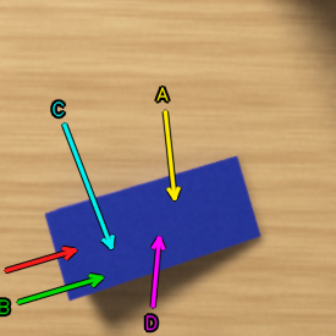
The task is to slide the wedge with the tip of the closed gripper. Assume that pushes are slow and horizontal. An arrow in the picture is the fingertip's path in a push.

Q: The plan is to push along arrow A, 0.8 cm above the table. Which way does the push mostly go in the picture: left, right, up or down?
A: down

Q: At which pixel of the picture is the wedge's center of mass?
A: [133, 231]

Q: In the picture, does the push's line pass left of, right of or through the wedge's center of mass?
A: Right of it

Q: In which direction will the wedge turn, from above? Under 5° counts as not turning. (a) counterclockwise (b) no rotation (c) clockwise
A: c
